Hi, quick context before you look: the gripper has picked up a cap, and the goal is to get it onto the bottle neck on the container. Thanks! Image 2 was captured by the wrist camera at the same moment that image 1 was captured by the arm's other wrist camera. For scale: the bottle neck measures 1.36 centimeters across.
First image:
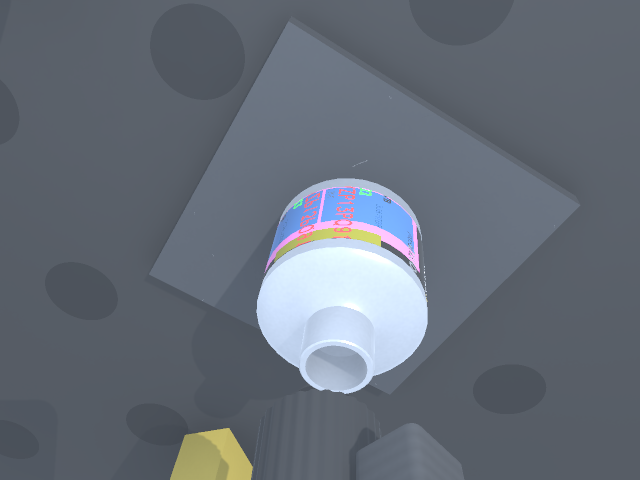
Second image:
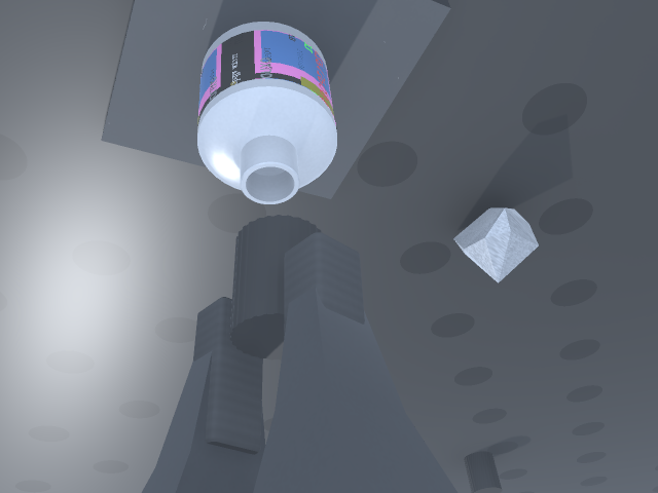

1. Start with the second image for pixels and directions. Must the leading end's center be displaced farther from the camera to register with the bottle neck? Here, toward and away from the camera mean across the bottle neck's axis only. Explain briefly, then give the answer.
The second image: leading end at (280, 242), bottle neck at (270, 184)
The first image: leading end at (319, 434), bottle neck at (336, 368)
Let g be the gap along the axis, d the offset away from the second image's camera, and s the offset to the right in the second image
s ≈ 1.6 mm
In the second image it looks 12.4 mm out along the axis: 0.7 g + 0.72 d - 0.01 s = 12.4
In the first image it looks 10.2 mm out along the axis: 0.71 g - 0.7 d - 0.05 s = 10.2
Solving: g = 16.1 mm, d = 1.6 mm
=> No
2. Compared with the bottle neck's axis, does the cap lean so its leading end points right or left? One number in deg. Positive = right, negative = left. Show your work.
Leading end at (280, 242)
20 mm back along its center line: (279, 325)
If it were straight, that would be at (285, 321)
The difference has a component of 5.7 px left
At about 5.16 px/mm, that's 5.7 / 5.16 = 1.1 mm
Its rear end leans asin(1.1 / 20) = 3° that way, so its leading end points right
=> 3
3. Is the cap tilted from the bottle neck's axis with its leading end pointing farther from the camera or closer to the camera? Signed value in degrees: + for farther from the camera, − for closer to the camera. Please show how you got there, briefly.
Leading end at (280, 242)
20 mm back along its center line: (279, 325)
If it were straight, that would be at (285, 321)
The difference has a component of 3.9 px farther from the camera
At about 2.83 px/mm, that's 3.9 / 2.83 = 1.4 mm
Its rear end leans asin(1.4 / 20) = 4° that way, so its leading end points closer to the camera
=> -4
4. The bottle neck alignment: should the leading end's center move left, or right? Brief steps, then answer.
Leading end at (280, 242), bottle neck at (270, 184)
Gap along the axis ≈ 16.1 mm
Pushed straight on, it lands at (277, 189)
Its miss has a component of 7.2 px right
Scale that way ≈ 4.38 px/mm
Offset = 7.2 / 4.38 = 1.6 mm
=> Left
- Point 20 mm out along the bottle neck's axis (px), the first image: (326, 464)
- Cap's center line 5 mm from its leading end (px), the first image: (318, 460)
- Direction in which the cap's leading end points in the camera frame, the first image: [0.03, -0.50, 0.86]
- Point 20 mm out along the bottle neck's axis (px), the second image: (273, 252)
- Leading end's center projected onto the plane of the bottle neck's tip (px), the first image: (328, 360)
